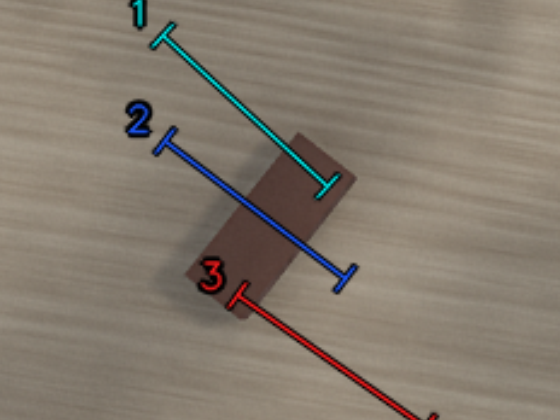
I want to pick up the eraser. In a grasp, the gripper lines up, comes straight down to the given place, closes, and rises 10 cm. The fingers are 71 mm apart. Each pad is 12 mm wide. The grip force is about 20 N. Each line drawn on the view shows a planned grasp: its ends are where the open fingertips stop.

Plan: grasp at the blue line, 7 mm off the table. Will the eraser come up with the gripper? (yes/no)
yes
